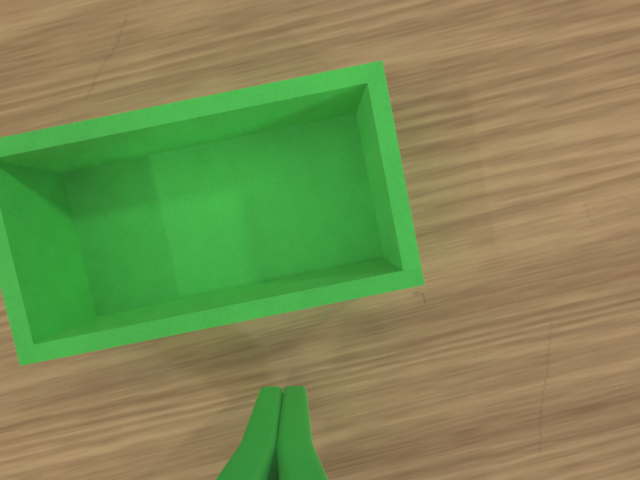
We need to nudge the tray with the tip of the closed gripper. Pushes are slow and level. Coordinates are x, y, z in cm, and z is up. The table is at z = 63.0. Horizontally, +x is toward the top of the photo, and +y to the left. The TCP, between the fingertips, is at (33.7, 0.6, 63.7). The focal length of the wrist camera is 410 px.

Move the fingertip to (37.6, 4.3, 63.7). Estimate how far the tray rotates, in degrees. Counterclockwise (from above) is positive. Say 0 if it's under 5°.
-25

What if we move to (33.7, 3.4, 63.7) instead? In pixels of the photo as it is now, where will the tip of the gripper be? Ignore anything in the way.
(180, 410)

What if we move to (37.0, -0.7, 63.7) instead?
(330, 294)
